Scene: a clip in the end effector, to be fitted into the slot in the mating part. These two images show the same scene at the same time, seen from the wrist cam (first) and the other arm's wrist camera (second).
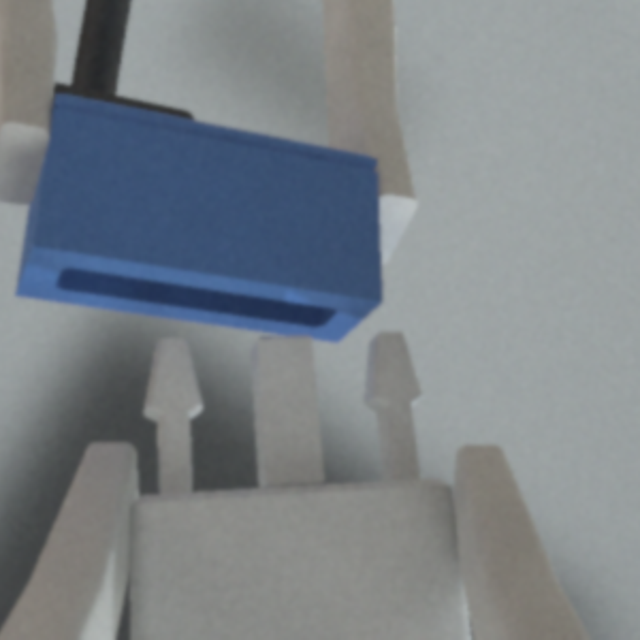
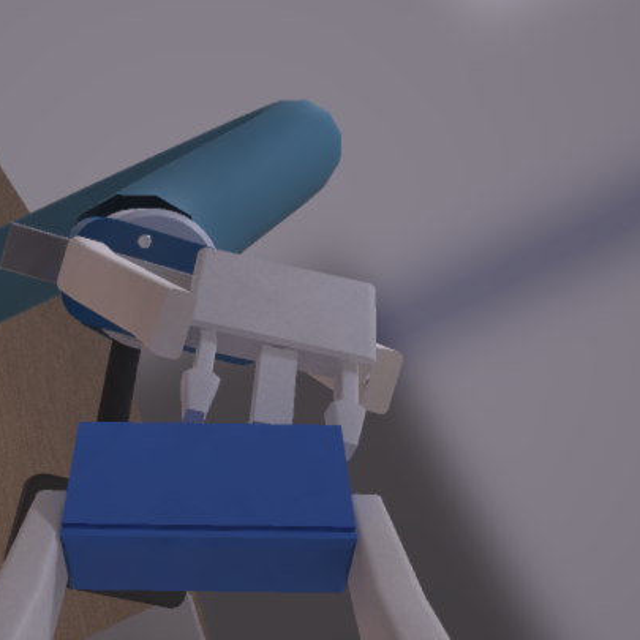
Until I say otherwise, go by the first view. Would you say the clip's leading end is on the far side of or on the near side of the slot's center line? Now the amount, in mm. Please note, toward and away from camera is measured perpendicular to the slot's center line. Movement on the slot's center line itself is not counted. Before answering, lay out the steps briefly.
The first view: leading end at [280, 340], slot at [199, 299]
The second view: leading end at [269, 435], slot at [209, 450]
Let g be the gap along the axis, d the offset away from the first view's camera, and s the offset to the right in the first view
s ≈ 11.3 mm
In the first view it looks 5.1 mm out along the axis: 0.92 g + 0.4 d - 0.02 s = 5.1
In the second view it looks 11.5 mm across the axis (right is positive): 0.29 d + 0.96 s = 11.5
Solving: g = 4.8 mm, d = 2.2 mm
=> far side, 2.2 mm
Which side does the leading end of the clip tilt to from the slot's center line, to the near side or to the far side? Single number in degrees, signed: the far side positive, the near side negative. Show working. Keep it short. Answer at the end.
If it were straight, the clip would be seen about 69° from end-on
It's seen about 76° from end-on
Its tail end leans 76 - 69 = 7° to the far side, so its leading end points to the near side
=> -7
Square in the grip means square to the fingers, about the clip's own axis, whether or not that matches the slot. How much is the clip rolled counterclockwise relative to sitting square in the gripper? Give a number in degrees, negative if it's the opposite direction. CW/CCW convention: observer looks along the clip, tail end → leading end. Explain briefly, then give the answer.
Across its leading end, its midline runs from [157, 344] to [398, 336]
Square in the fingers, that would run from [157, 349] to [402, 331]
So it's rolled about 11° clockwise
=> -11
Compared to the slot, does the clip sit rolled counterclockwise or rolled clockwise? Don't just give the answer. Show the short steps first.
Across its leading end, its midline runs from [157, 344] to [398, 336]
Matched to the slot, that would run from [160, 338] to [391, 342]
So it's rolled about 10° counterclockwise
=> counterclockwise
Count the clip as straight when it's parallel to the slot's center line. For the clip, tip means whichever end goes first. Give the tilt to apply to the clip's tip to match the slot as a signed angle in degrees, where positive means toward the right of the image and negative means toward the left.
+5°
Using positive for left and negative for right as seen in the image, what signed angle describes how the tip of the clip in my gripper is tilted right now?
5°
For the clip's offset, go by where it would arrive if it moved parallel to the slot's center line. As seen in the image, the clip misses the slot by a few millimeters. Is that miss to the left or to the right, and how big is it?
To the right, 11.3 mm
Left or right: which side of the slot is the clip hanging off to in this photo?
right
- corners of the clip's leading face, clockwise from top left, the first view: [158, 338], [404, 331], [392, 342], [155, 349]
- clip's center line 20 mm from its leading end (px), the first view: [291, 492]
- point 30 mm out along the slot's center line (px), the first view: [186, 526]
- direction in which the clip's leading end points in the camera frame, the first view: [-0.08, -0.91, 0.41]
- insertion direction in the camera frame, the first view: [0.01, -0.85, 0.52]
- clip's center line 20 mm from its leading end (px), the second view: [277, 354]
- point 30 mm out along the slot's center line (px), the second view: [211, 337]
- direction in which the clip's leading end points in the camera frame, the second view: [-0.13, 0.71, -0.69]
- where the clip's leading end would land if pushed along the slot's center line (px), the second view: [270, 455]
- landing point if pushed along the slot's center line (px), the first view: [281, 308]
